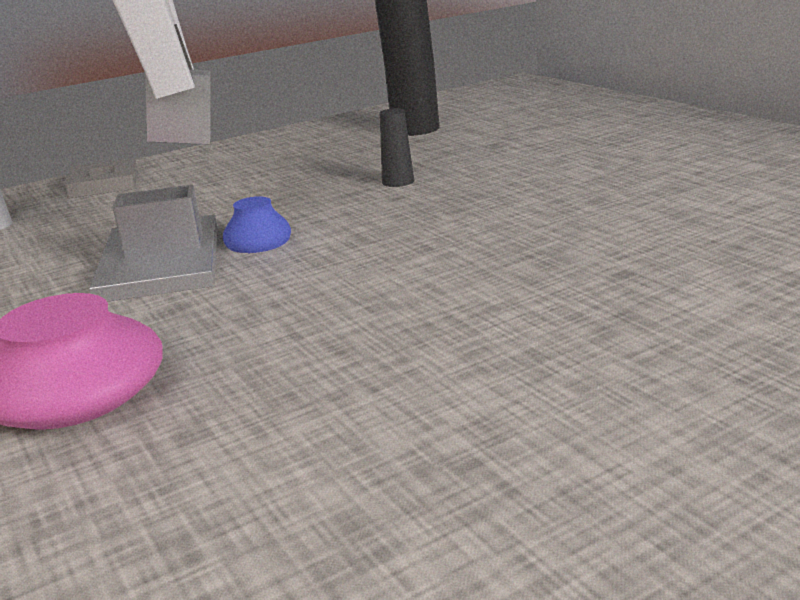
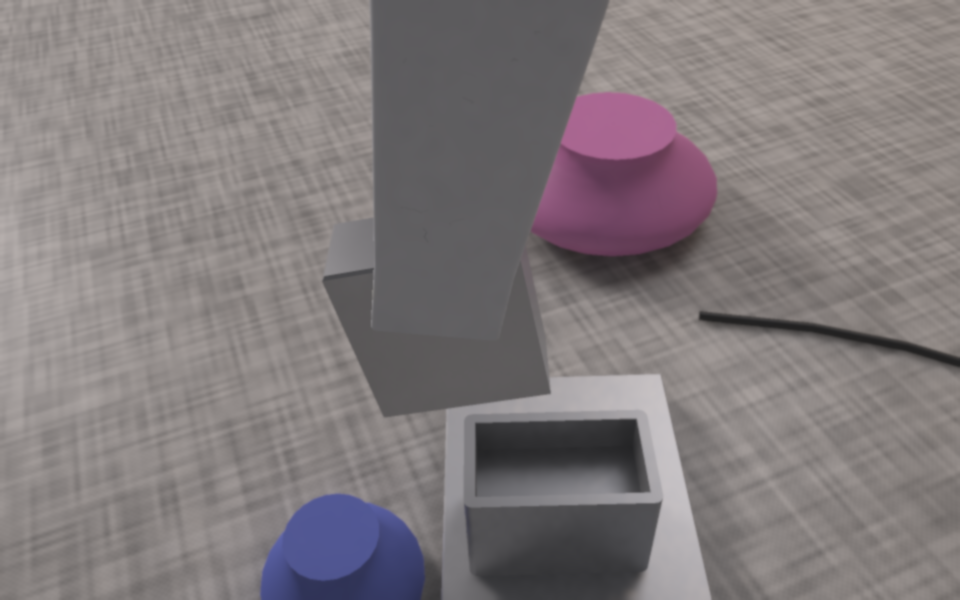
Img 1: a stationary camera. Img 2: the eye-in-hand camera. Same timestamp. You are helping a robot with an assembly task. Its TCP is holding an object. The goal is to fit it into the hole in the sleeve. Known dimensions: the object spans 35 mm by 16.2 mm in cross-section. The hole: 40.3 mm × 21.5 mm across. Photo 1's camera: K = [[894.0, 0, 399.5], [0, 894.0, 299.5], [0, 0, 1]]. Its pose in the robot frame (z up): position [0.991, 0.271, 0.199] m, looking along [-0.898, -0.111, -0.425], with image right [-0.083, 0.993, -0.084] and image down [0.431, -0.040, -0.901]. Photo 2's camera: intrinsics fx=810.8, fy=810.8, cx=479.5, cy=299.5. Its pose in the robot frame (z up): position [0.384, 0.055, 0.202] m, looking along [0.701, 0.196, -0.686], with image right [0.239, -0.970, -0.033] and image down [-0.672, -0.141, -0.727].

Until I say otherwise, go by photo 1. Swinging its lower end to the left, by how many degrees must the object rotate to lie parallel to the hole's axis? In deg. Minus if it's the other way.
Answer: -10
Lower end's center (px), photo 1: [179, 140]
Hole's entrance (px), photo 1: [153, 195]
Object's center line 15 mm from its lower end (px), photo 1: [179, 114]
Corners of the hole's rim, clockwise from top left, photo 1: [121, 194], [188, 186], [187, 196], [117, 206]
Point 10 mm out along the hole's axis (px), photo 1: [150, 179]
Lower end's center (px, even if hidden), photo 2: [467, 378]
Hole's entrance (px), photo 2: [559, 456]
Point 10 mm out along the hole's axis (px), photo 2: [560, 430]
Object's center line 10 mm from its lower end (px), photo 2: [456, 346]
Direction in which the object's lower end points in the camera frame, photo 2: [0.20, 0.72, 0.66]
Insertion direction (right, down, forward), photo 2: [0.03, 0.73, 0.69]
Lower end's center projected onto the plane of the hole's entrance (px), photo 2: [472, 464]
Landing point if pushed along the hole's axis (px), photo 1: [189, 190]
